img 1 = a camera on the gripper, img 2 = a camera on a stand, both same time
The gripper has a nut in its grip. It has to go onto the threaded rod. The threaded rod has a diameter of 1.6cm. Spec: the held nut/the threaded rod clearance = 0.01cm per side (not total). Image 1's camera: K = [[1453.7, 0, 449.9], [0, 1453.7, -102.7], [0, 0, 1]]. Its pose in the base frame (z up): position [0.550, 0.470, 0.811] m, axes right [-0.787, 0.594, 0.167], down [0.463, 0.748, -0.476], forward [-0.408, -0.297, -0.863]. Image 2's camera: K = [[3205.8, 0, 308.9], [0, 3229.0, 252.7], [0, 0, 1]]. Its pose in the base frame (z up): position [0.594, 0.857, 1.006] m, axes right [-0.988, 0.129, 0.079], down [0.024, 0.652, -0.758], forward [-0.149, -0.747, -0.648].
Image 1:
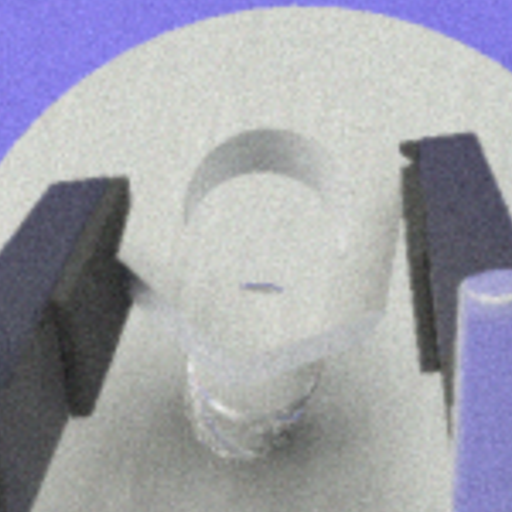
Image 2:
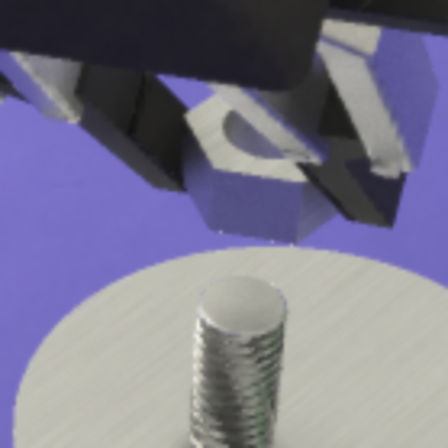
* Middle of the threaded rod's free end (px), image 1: (256, 349)
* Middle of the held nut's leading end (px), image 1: (261, 247)
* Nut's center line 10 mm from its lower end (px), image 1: (267, 219)
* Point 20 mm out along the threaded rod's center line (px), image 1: (266, 308)
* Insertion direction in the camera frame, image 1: [-0.17, 0.48, 0.86]
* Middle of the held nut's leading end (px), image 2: (264, 192)
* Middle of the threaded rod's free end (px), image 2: (242, 303)
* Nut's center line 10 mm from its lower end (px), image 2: (269, 145)
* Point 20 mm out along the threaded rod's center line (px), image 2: (250, 214)
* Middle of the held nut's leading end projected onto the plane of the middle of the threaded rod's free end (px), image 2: (256, 281)
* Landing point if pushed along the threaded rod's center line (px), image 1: (252, 293)
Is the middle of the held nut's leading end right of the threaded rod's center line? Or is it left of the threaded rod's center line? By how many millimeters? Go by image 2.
2.0 mm right
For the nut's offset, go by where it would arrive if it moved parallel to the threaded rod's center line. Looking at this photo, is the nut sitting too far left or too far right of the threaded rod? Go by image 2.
It's sitting too far right.
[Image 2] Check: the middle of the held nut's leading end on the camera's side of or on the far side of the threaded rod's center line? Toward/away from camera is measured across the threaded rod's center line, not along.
Far side
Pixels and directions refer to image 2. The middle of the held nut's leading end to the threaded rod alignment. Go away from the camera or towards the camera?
Towards
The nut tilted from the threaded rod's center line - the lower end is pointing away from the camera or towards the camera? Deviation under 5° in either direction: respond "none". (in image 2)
none
